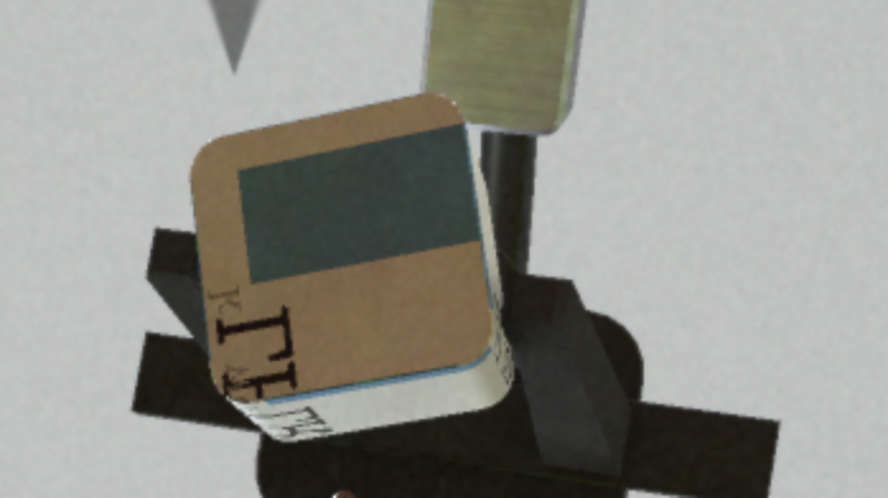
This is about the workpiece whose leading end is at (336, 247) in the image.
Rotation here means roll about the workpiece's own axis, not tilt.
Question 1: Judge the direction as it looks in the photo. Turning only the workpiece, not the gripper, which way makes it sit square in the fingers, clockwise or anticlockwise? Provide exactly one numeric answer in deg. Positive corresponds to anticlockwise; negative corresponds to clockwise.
-18
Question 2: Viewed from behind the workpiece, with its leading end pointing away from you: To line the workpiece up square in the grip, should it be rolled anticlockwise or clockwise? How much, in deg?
18° anticlockwise
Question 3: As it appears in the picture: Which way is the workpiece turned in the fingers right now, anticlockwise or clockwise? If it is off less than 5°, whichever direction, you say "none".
anticlockwise
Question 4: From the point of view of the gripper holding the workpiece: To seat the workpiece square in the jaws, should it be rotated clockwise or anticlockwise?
anticlockwise
